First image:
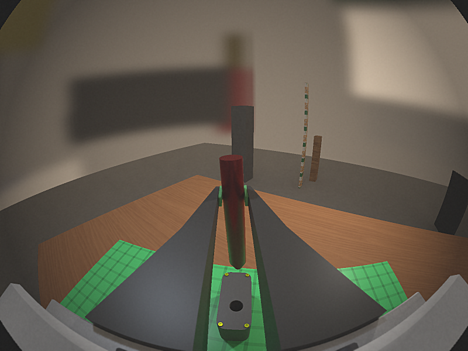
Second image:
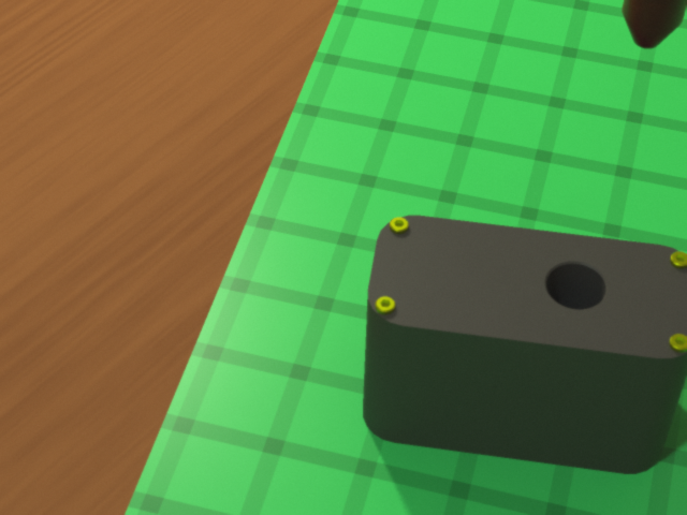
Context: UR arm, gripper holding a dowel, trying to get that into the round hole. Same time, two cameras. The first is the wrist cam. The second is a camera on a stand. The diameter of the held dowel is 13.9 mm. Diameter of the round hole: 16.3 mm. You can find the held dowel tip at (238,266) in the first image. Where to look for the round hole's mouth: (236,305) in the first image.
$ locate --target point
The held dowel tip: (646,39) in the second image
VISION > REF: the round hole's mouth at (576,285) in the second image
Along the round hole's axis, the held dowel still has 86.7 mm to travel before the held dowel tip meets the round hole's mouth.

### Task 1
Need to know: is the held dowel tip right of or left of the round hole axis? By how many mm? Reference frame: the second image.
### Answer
right, 4 mm
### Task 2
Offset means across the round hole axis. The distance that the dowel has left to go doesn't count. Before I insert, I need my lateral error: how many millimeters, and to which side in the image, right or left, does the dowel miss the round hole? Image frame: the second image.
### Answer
4 mm, right
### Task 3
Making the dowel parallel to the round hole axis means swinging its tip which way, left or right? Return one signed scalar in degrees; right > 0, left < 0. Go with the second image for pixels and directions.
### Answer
1
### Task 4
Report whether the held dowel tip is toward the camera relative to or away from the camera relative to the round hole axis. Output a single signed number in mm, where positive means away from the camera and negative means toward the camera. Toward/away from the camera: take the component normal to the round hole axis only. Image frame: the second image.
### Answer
3
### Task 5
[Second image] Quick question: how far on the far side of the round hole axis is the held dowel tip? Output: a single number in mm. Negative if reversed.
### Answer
3
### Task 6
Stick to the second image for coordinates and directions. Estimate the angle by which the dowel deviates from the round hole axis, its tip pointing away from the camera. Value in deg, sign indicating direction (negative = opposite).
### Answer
2
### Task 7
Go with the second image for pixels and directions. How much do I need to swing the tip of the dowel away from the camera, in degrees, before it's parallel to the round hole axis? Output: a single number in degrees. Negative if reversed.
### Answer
-2
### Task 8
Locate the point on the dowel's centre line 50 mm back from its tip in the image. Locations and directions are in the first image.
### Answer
(234,220)
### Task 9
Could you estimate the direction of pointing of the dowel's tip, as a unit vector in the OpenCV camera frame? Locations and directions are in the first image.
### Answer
[0.05, 0.94, 0.34]
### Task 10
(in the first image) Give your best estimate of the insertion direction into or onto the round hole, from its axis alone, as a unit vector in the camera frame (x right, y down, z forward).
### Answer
[0.01, 0.94, 0.34]
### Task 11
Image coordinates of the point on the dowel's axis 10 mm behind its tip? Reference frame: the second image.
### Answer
(654,6)
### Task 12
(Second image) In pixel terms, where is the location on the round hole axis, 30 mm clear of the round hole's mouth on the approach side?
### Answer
(591,211)
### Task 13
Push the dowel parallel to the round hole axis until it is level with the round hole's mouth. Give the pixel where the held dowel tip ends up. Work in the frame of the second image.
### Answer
(593,280)
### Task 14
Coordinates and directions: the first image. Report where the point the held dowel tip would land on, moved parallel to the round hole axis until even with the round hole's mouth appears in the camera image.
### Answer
(238,308)
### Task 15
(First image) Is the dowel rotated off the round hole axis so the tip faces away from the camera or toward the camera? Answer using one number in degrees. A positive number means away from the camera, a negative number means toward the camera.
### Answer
0
